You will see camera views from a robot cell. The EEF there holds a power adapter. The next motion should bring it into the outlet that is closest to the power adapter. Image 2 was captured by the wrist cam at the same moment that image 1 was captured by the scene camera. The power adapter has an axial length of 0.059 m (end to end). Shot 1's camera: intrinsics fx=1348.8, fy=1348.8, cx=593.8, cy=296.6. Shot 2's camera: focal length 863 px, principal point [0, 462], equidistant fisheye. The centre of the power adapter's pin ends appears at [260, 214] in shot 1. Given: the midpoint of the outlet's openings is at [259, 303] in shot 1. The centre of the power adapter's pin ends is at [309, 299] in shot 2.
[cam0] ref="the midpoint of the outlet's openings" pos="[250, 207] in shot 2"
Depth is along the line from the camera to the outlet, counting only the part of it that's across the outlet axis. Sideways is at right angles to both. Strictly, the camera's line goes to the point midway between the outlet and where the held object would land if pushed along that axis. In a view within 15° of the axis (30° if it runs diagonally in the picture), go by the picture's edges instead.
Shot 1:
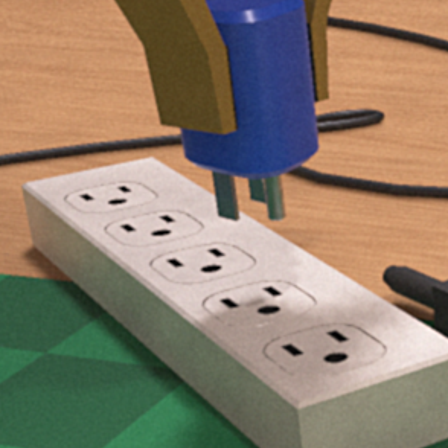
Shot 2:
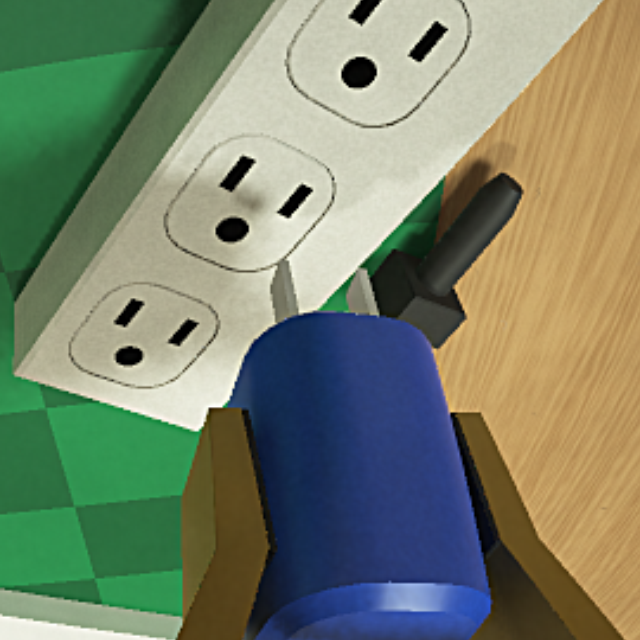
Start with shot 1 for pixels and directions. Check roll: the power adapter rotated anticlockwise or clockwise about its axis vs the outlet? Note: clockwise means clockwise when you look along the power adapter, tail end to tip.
anticlockwise

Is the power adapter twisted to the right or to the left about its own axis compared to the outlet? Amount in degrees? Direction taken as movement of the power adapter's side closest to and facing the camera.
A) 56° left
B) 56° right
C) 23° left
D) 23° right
D

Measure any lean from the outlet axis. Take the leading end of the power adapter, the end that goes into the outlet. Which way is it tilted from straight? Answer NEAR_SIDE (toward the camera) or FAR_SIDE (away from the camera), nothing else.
FAR_SIDE

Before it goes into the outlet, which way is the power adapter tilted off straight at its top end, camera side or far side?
Camera side

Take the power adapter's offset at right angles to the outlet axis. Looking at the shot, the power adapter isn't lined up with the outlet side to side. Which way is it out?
Right

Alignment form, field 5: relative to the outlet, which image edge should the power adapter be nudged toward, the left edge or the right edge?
Left edge

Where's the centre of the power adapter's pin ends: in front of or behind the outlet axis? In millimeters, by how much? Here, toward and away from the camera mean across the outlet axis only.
behind, 4 mm

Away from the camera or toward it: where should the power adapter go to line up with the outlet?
Toward it
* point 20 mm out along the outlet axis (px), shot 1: [250, 234]
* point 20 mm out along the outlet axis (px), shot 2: [272, 284]
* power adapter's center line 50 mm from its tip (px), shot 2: [357, 590]
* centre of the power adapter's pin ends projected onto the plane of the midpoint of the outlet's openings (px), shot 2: [278, 206]
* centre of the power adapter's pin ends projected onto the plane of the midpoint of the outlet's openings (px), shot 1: [269, 295]

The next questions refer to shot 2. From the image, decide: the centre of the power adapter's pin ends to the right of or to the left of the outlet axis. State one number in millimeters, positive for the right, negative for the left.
5

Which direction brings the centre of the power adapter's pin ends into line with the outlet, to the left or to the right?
left

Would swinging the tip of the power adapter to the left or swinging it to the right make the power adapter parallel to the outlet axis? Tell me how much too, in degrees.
left, 4°

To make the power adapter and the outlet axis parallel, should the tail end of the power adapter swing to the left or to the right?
right
